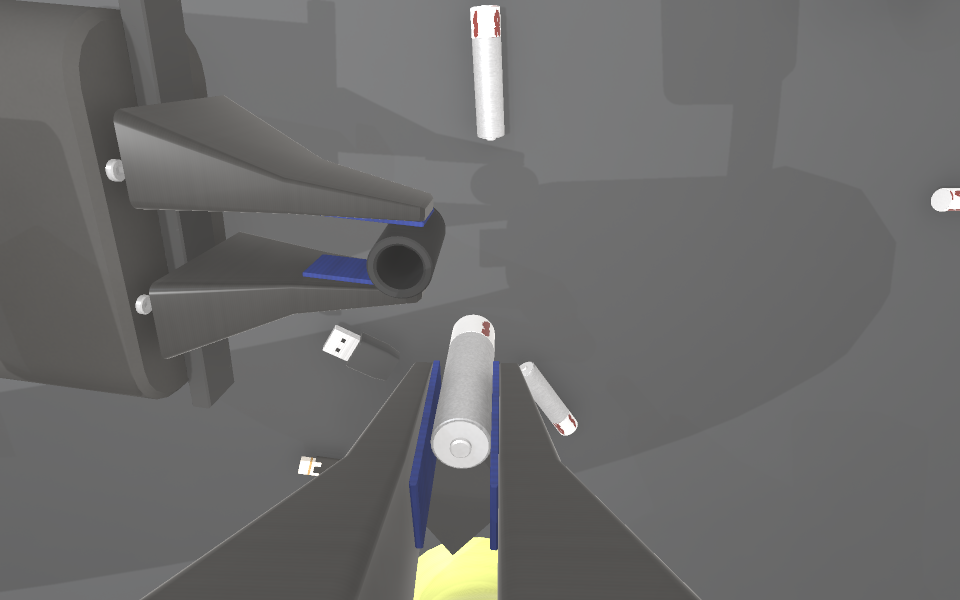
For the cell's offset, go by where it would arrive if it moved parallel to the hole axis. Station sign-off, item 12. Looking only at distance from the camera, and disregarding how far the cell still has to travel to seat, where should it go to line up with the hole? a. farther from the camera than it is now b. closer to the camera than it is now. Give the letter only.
b

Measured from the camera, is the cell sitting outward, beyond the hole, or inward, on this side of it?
Outward

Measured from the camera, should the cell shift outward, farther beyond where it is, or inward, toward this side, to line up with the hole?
Inward

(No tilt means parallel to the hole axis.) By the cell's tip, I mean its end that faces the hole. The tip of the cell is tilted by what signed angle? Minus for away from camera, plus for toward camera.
-3°

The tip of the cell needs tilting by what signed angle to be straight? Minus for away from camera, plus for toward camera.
+3°

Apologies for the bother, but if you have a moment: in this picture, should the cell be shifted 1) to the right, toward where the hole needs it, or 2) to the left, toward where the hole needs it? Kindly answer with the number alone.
2

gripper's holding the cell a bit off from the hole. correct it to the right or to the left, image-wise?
to the left

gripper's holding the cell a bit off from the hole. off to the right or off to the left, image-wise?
to the right
